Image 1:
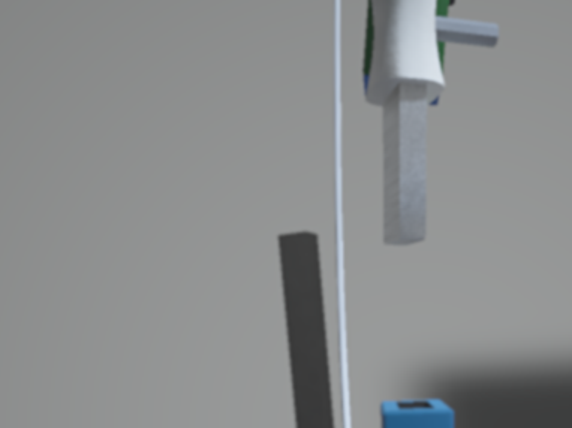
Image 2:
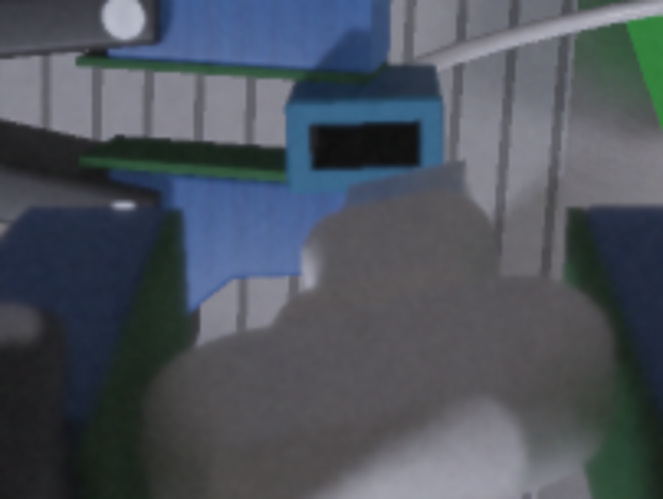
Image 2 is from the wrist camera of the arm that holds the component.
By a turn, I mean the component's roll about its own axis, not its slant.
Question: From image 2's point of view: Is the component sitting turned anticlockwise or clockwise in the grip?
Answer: Anticlockwise
